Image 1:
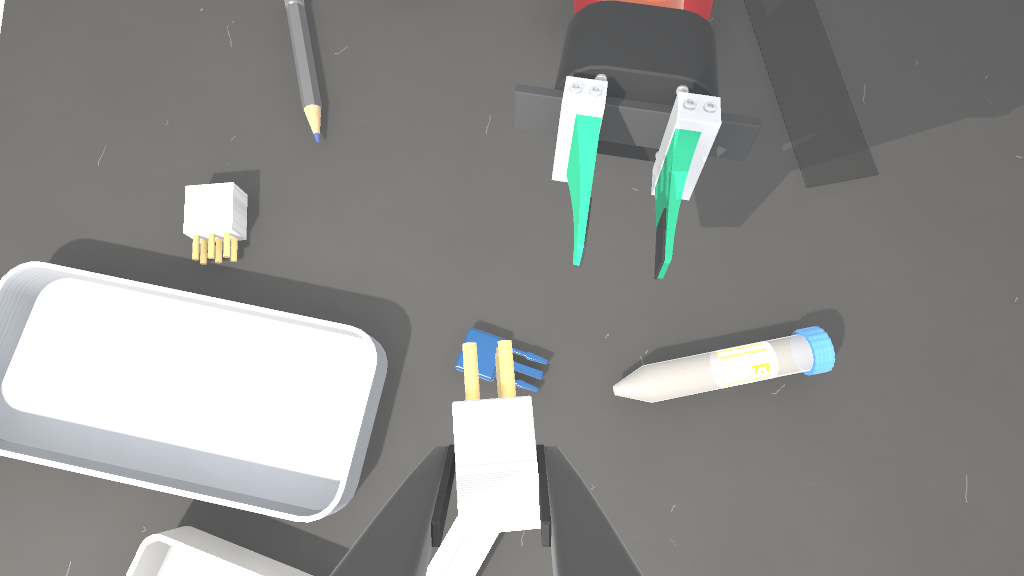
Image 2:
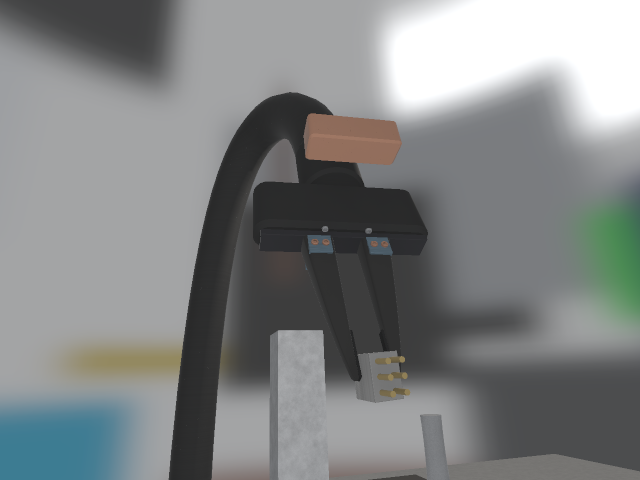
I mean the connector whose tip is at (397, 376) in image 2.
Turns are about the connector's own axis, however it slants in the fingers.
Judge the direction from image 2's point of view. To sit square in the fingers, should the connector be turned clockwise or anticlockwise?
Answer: Clockwise
